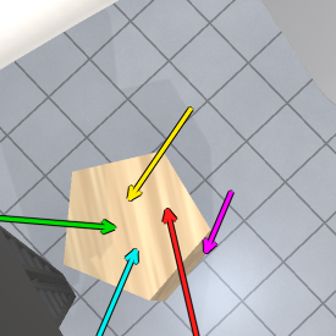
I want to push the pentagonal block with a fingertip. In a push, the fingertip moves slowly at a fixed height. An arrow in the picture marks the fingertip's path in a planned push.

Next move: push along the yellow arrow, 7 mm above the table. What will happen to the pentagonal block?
It slides, and turns counterclockwise by about 15° (seen from above).
